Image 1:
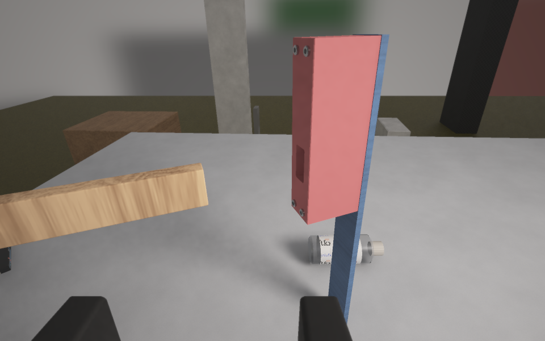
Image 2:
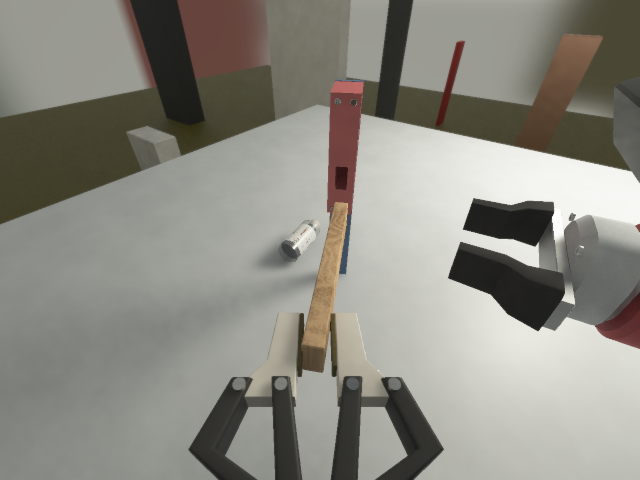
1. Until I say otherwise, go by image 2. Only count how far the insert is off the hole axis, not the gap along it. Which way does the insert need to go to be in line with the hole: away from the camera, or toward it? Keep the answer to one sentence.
It needs to go away from the camera.
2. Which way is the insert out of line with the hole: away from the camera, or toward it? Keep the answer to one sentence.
It is out of line toward the camera.
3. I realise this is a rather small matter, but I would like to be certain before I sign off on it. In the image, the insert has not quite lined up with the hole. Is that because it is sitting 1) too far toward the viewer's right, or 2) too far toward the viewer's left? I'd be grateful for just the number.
1
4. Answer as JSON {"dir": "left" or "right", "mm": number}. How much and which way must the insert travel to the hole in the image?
{"dir": "left", "mm": 3.7}
